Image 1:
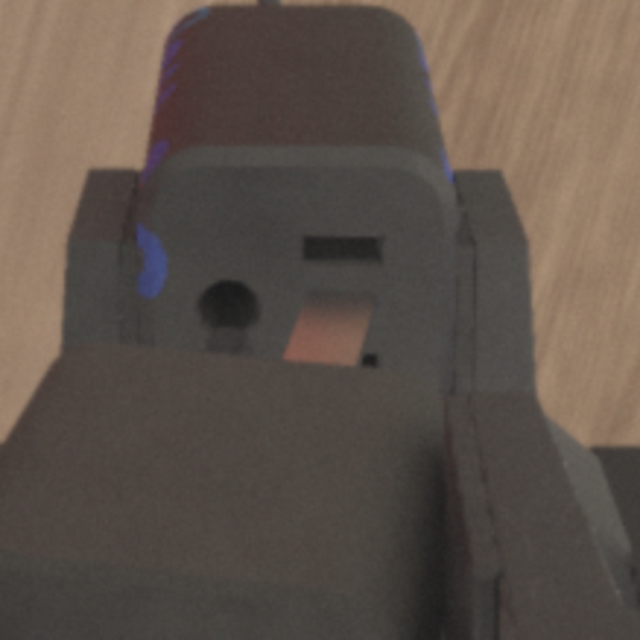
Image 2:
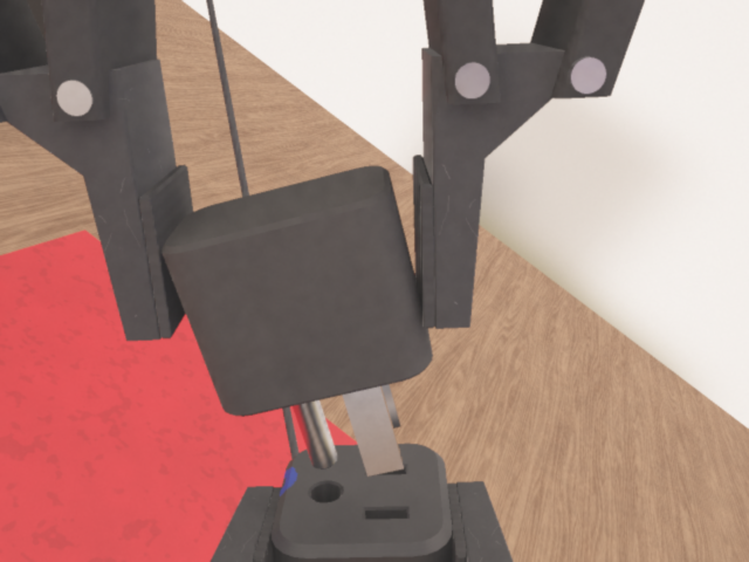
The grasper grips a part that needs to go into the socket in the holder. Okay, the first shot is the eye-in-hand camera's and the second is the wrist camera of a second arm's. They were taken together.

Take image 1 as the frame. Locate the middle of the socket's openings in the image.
[288, 308]
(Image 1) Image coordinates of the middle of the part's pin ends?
[291, 351]
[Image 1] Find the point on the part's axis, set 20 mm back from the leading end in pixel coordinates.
[245, 476]
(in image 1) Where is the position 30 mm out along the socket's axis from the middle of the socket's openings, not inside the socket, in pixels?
[290, 484]
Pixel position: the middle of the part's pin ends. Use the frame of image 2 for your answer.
[357, 455]
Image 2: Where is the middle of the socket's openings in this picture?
[358, 490]
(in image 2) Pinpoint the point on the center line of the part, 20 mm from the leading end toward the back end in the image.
[327, 359]
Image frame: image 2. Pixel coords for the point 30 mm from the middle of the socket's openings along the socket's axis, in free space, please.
[349, 341]
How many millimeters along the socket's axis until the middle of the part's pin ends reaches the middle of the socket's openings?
8 mm
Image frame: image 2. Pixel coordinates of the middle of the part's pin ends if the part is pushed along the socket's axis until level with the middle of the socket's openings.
[359, 491]
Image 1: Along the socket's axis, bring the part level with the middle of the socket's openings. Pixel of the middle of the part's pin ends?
[291, 311]
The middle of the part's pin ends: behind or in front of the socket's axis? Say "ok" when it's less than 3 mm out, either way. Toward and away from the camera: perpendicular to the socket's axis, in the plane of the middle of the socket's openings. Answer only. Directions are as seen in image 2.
ok
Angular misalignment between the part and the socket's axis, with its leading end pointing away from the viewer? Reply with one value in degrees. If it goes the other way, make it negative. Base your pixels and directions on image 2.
1.0
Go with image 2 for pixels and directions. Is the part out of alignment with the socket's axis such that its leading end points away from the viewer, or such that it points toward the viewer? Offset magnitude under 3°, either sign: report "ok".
ok
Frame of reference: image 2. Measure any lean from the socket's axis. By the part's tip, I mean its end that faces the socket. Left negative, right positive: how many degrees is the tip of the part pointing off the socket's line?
12.0°
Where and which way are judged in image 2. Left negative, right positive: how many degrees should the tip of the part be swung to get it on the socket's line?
-12.0°
